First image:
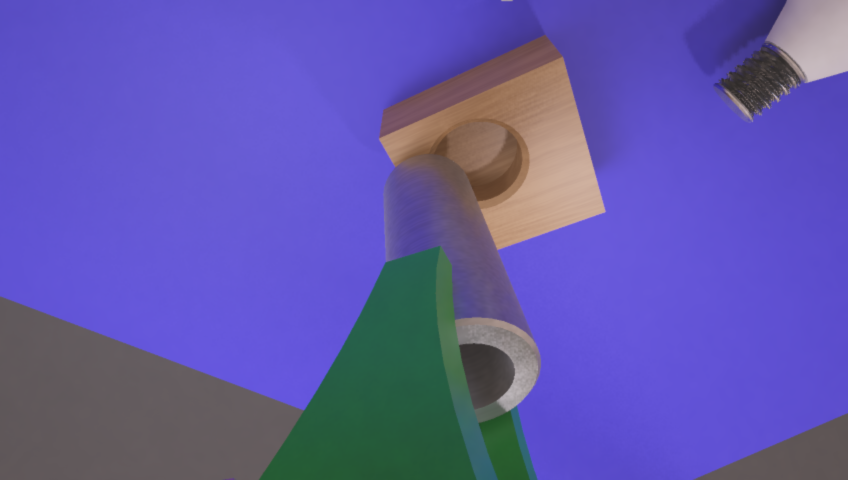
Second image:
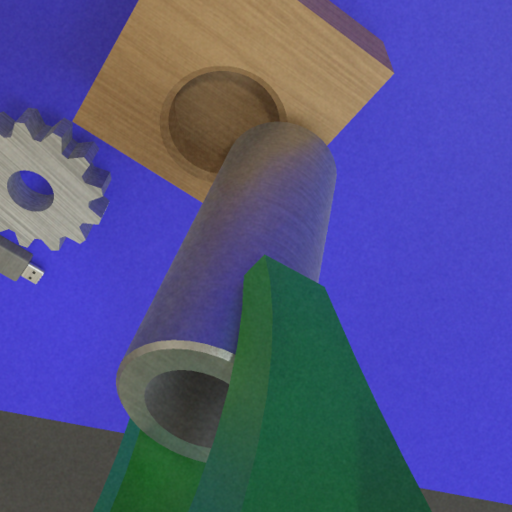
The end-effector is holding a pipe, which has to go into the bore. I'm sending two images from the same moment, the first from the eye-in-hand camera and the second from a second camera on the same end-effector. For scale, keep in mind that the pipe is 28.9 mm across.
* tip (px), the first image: (427, 195)
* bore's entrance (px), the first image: (477, 166)
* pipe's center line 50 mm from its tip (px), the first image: (447, 288)
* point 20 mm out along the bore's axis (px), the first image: (484, 200)
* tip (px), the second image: (279, 173)
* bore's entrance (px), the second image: (222, 128)
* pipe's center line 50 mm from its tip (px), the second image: (238, 296)
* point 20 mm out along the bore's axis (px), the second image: (213, 166)
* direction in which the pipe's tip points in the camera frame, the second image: [0.29, -0.57, 0.77]
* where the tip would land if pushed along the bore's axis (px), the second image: (280, 165)
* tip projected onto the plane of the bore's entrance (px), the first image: (427, 188)
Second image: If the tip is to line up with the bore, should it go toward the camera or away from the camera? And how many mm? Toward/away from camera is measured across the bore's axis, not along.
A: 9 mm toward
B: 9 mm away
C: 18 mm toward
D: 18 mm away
A
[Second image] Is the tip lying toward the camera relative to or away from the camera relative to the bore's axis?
away
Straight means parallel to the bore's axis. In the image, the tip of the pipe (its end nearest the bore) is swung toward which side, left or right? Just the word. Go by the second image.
right
